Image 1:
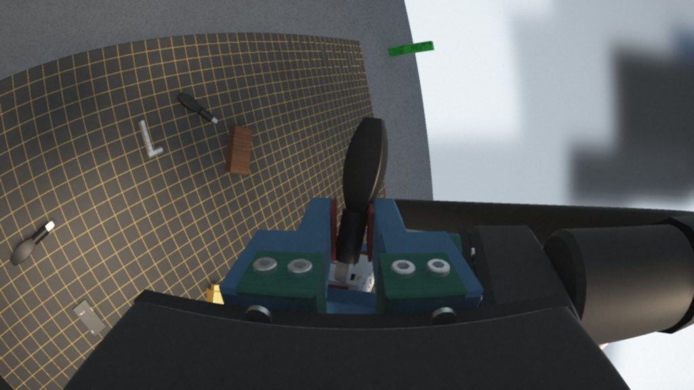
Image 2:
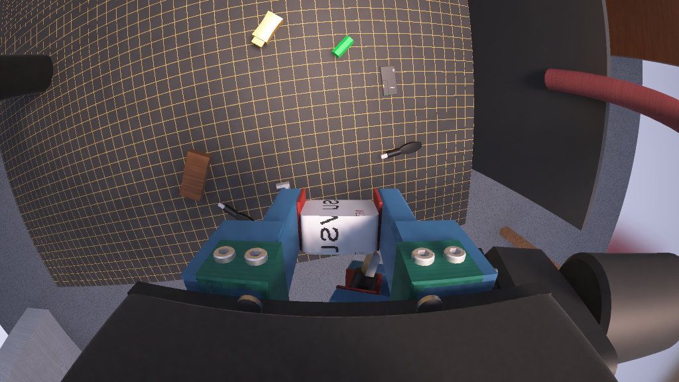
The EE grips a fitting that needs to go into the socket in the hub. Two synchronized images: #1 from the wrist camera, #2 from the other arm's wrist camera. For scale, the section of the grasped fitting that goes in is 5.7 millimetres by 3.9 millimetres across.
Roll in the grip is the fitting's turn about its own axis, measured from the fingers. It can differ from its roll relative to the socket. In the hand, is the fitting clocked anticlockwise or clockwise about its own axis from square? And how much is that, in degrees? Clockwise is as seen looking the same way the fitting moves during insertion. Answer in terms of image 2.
clockwise, 27°

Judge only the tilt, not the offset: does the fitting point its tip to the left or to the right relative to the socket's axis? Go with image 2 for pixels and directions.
right

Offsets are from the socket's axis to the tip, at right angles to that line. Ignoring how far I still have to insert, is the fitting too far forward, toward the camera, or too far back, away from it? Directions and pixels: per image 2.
It's too far back.

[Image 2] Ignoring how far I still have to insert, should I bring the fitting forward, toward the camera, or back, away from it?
I should bring it forward.

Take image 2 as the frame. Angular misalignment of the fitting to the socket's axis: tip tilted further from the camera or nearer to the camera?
further

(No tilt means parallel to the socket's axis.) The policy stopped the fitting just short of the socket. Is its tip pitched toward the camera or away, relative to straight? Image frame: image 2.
Its tip is pitched away from the camera.

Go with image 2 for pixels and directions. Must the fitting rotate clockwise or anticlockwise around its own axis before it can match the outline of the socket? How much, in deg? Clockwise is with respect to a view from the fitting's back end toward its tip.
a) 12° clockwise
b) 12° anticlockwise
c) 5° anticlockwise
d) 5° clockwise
b

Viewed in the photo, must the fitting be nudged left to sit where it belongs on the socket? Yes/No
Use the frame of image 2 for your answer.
Yes

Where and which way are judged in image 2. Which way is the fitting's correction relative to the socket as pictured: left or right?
Left

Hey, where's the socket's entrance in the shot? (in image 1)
[347, 275]

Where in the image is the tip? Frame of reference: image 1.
[341, 280]

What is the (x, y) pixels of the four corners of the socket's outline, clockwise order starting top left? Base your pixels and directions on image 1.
[342, 272], [355, 274], [352, 279], [339, 277]

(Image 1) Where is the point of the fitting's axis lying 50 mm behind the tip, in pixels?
[366, 158]

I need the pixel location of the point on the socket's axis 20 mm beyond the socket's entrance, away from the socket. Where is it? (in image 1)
[347, 235]

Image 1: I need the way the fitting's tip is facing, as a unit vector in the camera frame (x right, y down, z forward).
[-0.19, 0.98, 0.08]

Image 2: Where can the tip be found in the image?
[374, 252]

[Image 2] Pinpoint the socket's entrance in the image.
[356, 247]

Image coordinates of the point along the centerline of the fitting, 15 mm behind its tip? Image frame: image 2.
[362, 284]

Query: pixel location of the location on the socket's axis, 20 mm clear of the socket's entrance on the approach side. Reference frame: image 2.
[355, 288]

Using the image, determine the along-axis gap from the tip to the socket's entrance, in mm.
2.6 mm

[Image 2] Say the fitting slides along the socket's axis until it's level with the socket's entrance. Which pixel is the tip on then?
[375, 246]

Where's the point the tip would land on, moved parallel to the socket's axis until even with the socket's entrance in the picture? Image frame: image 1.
[341, 285]
